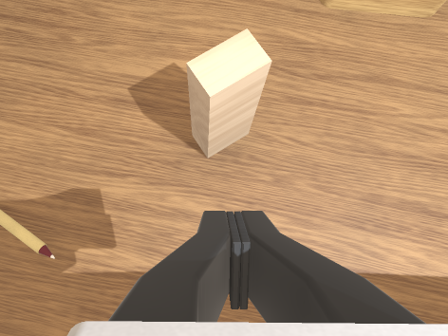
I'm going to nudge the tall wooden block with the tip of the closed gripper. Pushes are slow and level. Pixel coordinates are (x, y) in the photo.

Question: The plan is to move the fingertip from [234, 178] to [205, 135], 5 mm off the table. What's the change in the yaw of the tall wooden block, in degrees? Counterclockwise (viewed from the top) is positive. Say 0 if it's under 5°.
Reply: -50
